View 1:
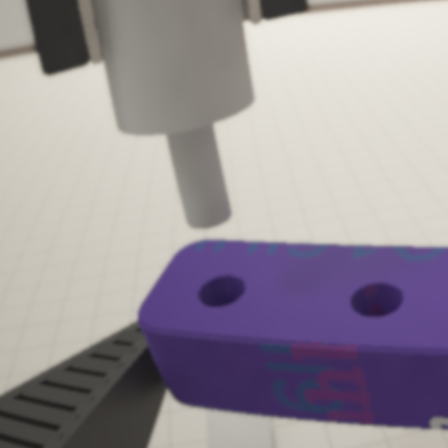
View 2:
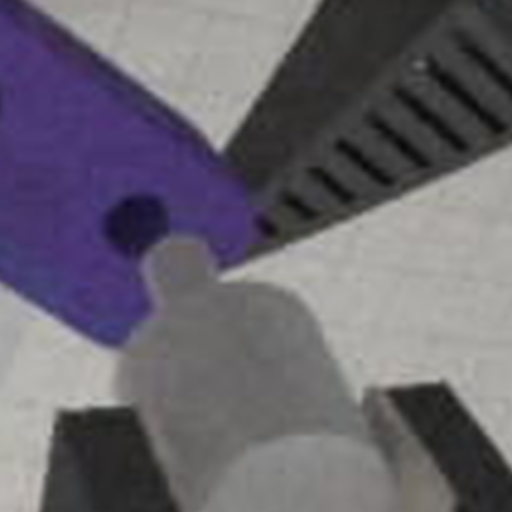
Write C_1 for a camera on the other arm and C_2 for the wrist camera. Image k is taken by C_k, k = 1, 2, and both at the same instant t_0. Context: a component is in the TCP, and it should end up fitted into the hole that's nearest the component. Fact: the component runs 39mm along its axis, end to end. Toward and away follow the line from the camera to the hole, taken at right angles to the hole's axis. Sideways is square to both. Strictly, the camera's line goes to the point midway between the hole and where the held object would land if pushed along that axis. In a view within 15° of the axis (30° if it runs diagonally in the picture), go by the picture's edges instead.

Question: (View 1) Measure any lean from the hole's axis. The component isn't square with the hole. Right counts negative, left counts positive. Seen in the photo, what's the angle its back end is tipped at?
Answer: -2°
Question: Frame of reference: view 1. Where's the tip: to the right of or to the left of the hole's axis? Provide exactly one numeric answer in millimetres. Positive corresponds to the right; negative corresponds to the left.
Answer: 1.5
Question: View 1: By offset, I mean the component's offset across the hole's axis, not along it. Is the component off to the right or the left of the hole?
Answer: It's off to the right.
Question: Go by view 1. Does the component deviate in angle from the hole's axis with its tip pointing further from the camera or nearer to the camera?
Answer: nearer
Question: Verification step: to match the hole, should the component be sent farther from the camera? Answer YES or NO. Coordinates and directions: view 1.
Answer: YES
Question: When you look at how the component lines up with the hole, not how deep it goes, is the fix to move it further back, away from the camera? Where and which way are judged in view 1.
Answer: Yes
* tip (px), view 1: (209, 218)
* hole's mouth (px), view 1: (221, 290)
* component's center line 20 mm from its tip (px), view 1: (183, 96)
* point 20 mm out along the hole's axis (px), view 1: (193, 193)
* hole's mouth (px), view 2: (137, 225)
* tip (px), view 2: (175, 261)
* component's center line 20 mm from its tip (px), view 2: (223, 380)
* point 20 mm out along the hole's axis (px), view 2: (185, 311)
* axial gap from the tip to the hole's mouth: 17.5 mm
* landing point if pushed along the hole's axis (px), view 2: (133, 189)
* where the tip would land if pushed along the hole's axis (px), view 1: (234, 304)
